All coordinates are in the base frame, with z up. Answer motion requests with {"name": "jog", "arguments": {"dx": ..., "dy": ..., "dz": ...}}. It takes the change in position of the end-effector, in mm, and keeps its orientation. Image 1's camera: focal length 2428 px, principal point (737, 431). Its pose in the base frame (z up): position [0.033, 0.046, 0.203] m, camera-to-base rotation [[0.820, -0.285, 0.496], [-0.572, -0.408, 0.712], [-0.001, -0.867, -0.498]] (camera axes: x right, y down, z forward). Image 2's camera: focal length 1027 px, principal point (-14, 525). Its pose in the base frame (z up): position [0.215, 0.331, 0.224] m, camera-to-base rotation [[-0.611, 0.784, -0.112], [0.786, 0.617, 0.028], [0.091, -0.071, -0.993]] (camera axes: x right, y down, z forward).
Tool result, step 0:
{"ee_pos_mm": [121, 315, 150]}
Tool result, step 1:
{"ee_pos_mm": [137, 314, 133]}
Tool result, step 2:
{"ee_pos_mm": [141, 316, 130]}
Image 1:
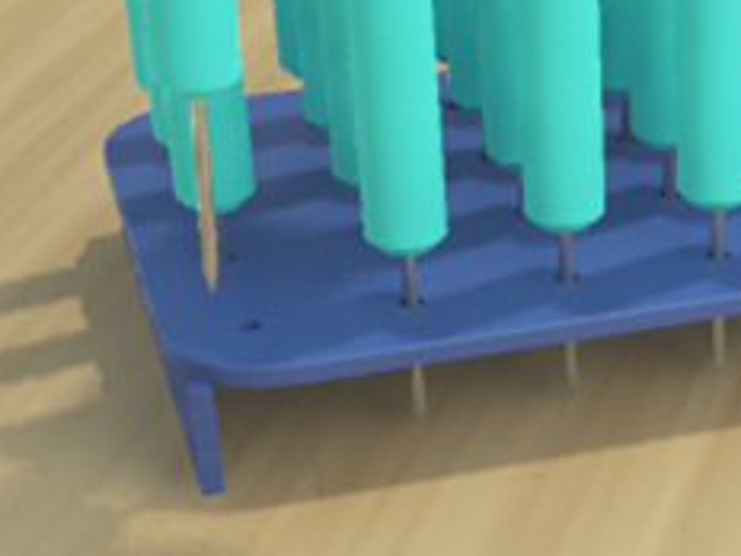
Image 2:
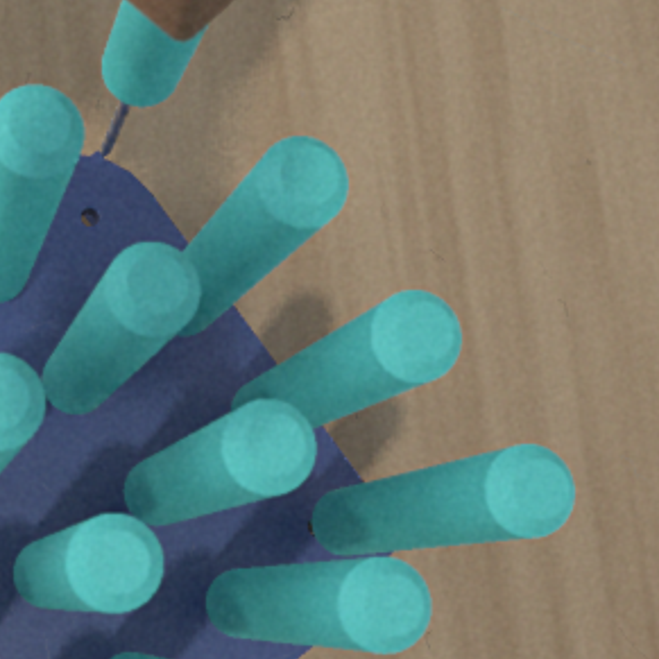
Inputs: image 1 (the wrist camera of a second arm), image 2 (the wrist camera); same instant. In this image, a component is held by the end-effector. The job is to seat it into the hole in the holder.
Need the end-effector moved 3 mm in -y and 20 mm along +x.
{"name": "jog", "arguments": {"dx": 20, "dy": -3, "dz": 0}}
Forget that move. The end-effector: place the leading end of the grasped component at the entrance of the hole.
{"name": "jog", "arguments": {"dx": 6, "dy": 4, "dz": -8}}
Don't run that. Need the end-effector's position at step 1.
[137, 314, 133]
